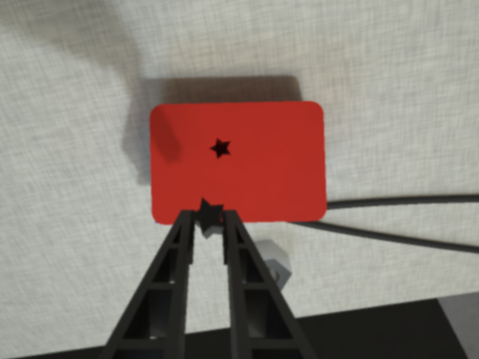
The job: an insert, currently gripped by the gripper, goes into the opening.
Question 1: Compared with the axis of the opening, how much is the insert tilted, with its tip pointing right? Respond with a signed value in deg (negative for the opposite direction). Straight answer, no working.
1

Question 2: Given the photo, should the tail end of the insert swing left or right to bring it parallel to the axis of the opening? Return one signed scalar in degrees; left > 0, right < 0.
-1

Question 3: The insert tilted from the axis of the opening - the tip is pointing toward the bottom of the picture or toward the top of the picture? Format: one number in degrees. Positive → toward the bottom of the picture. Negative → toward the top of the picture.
9

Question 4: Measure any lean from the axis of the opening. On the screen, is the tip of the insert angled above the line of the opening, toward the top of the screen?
No

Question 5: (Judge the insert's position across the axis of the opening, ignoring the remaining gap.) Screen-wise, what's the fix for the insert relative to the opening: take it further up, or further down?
Take it further up on the screen.

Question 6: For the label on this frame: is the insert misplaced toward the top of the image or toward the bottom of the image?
Bottom

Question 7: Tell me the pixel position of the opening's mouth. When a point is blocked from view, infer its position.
(220, 147)

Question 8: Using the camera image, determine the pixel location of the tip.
(210, 226)

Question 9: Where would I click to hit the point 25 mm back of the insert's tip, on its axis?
(210, 223)

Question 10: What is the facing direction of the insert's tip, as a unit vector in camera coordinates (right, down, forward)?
[0.00, 0.18, 0.98]

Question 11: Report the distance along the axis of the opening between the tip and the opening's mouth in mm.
Can't tell exactly from nearly end-on: probably 24 to 50 mm. A look from the side would settle it.

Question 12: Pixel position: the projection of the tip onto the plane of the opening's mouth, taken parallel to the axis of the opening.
(210, 219)

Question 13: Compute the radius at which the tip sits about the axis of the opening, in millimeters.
39.5

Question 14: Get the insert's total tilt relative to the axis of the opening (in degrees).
9
